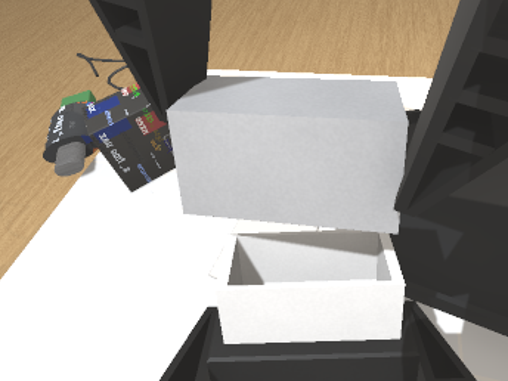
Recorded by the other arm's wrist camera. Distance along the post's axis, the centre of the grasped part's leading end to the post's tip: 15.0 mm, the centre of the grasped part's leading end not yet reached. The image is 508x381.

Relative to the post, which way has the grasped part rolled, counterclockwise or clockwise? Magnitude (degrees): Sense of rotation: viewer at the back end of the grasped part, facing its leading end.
Clockwise, 9°
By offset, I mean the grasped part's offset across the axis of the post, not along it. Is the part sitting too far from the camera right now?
Yes
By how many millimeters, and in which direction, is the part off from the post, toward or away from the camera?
4 mm away from the camera
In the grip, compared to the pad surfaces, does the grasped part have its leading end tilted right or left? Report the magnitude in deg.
Right, 11°
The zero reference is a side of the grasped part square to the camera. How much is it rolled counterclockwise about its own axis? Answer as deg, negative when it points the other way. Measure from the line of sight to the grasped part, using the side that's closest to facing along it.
-11
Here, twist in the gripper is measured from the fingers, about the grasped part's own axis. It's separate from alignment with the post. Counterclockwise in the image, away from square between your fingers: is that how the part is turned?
Yes
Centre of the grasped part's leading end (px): (293, 193)
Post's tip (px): (308, 256)
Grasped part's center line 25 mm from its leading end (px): (290, 94)
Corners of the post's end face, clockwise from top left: (227, 234), (387, 228), (405, 284), (214, 290)
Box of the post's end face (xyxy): [214, 228, 405, 290]
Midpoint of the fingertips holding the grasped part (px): (285, 145)
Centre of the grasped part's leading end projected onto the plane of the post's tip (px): (296, 242)
